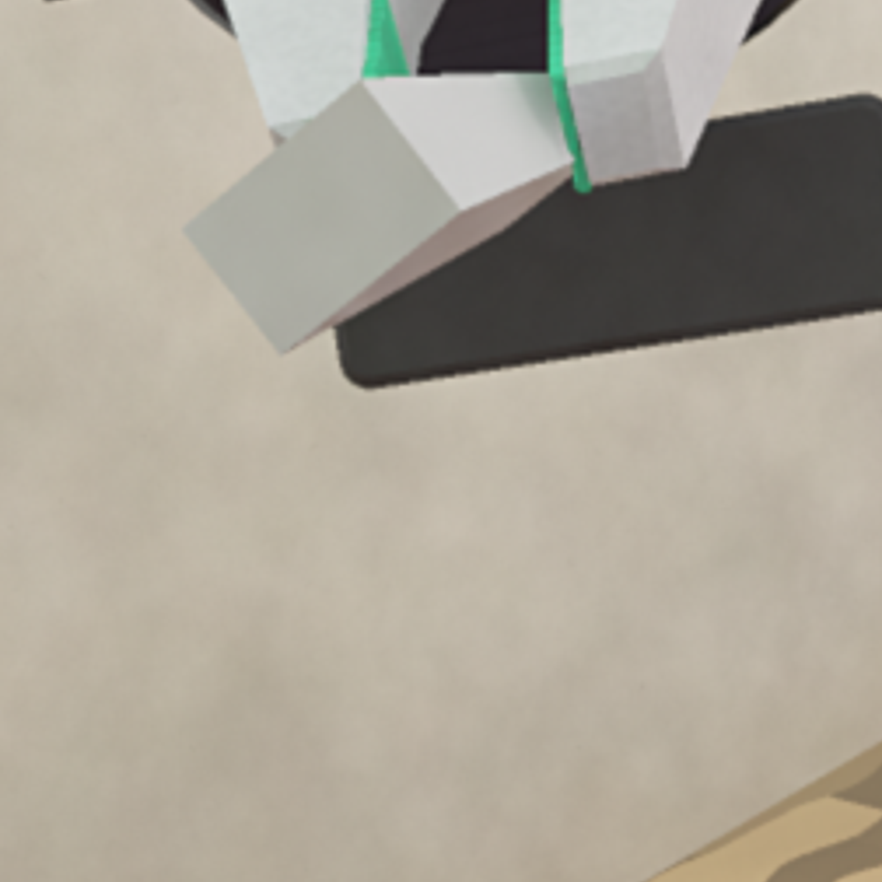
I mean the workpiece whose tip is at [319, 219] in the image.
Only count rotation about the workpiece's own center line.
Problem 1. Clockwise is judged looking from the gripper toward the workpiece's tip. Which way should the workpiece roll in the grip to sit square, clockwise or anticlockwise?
anticlockwise
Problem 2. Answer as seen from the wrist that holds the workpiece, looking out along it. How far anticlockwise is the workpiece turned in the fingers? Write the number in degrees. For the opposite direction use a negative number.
-28
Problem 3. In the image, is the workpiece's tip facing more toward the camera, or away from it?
toward
